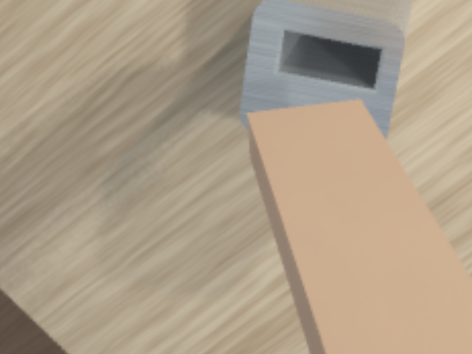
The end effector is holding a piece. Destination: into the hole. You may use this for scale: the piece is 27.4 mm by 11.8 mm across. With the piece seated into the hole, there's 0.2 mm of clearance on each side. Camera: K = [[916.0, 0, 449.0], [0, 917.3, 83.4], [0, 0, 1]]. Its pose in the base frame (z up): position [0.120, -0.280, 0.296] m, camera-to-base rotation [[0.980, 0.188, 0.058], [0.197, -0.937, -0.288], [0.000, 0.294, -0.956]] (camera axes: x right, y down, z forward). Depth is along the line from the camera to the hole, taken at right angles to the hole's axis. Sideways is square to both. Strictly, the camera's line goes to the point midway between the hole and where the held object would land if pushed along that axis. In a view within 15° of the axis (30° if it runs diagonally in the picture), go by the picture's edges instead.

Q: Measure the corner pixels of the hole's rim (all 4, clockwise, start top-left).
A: (283, 31), (381, 50), (374, 90), (277, 72)
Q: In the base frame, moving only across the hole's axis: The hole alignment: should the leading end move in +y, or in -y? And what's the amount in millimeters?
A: +y, 5.3 mm
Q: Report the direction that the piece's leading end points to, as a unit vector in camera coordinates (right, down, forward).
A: [-0.33, -0.38, 0.87]
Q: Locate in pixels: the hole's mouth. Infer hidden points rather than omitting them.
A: (329, 61)
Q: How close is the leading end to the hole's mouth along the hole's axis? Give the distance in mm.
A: 41.1 mm
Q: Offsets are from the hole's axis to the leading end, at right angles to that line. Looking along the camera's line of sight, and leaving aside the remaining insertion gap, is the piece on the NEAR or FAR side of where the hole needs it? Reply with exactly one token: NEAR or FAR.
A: FAR
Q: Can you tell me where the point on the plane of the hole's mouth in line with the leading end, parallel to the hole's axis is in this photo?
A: (327, 78)
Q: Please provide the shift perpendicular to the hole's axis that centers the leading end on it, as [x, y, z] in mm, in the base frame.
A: [-0.3, 5.3, 0.0]
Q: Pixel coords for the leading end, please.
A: (305, 128)
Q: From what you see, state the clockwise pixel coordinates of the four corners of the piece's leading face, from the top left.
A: (246, 112), (360, 99), (361, 142), (250, 157)
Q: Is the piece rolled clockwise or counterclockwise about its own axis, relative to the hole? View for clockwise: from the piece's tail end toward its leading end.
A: counterclockwise
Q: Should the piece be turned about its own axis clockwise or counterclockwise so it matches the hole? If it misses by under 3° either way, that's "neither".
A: clockwise
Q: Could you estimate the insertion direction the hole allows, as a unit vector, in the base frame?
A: [0.00, 0.00, -1.00]
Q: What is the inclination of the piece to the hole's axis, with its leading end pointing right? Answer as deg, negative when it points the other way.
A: -20
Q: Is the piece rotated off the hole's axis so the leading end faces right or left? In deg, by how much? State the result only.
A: left, 20°
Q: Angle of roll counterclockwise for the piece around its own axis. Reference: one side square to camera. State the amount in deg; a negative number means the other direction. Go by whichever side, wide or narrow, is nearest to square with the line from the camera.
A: -19
